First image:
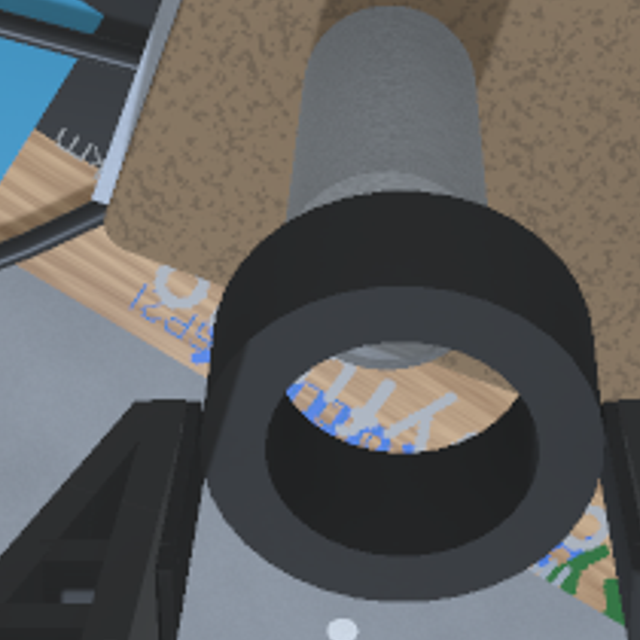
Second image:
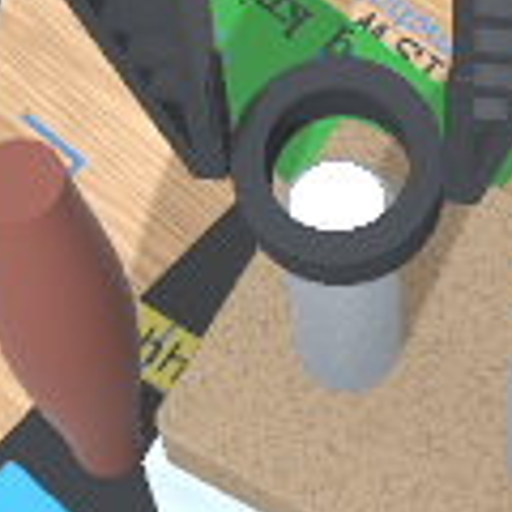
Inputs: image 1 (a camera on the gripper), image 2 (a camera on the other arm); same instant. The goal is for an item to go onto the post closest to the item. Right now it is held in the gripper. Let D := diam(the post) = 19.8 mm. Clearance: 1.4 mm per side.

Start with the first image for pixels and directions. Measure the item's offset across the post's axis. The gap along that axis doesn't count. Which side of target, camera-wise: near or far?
Far.

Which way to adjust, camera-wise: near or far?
Near.

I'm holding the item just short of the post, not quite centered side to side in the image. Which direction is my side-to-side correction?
Leftward.

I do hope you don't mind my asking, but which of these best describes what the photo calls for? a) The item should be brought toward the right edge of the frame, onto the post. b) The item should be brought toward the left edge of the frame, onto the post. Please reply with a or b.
b

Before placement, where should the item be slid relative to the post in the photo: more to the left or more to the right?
It should be slid more to the left.

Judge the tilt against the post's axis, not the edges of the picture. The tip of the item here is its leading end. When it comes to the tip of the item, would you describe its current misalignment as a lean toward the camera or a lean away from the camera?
Toward

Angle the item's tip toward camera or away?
away

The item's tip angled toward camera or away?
toward
